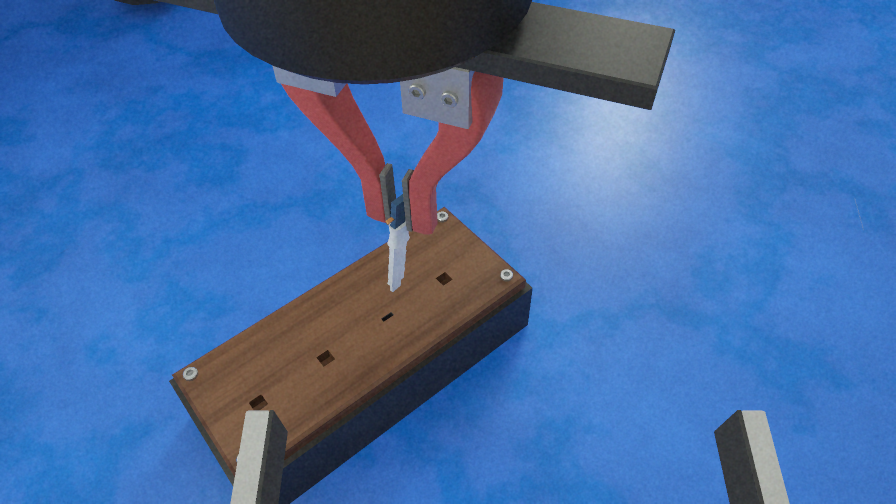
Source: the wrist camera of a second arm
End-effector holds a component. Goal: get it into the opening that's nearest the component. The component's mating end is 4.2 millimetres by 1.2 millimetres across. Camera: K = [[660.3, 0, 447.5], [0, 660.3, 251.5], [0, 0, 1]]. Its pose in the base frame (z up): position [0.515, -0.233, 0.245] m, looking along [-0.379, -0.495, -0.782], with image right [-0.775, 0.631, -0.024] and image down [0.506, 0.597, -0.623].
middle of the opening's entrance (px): (387, 316)
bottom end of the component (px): (395, 288)
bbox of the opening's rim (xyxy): [381, 312, 393, 321]
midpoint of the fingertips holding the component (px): (402, 223)
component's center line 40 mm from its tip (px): (400, 217)
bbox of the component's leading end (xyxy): [390, 283, 400, 292]
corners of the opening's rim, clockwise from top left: (381, 318), (391, 312), (393, 314), (383, 321)
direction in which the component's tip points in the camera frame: [-0.10, 0.60, 0.79]
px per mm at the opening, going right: 2.6
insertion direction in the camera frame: [0.02, 0.62, 0.78]
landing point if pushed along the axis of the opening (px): (398, 312)

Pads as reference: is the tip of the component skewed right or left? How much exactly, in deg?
left, 7°

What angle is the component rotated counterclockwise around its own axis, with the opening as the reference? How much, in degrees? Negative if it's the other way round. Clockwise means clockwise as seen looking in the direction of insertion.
+9

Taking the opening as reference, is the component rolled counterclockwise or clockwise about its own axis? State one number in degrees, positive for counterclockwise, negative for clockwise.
+9

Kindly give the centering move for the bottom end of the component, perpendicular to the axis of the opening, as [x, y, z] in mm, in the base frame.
[4.6, -1.1, 0.0]

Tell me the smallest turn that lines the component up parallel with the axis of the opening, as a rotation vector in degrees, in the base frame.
[6, 5, 0]

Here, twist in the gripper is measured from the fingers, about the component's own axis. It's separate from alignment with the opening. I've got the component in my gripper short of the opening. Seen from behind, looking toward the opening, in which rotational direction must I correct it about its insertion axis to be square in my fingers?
Counter-clockwise

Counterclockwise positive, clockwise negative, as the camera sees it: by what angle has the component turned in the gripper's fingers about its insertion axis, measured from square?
-20°

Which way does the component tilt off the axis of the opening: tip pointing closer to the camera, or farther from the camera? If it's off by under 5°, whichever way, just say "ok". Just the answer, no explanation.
ok

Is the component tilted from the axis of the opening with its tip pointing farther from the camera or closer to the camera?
farther

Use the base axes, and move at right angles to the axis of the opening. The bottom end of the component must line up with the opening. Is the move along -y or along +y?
-y

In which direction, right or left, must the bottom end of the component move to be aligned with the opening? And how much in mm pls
left, 5 mm

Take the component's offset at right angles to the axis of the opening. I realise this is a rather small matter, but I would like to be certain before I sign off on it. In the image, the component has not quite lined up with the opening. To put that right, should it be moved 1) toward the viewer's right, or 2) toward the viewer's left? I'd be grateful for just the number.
2
